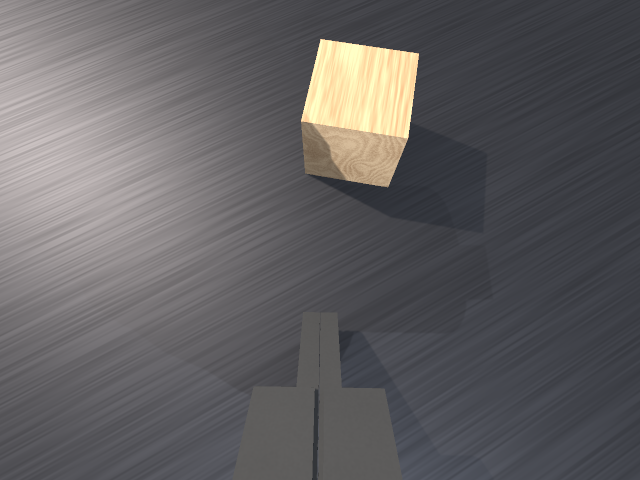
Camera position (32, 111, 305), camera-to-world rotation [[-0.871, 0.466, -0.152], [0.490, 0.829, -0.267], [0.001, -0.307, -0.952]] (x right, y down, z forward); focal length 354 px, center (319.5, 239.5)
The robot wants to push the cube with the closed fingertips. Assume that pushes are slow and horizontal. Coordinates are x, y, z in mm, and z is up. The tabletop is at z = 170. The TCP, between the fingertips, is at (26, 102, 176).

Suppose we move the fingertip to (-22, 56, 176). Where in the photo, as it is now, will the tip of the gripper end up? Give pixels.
(368, 163)

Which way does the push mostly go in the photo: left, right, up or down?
up

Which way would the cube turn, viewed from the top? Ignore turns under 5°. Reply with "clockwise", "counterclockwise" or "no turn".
counterclockwise

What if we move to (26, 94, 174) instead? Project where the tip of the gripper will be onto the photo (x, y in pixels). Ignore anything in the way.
(309, 302)
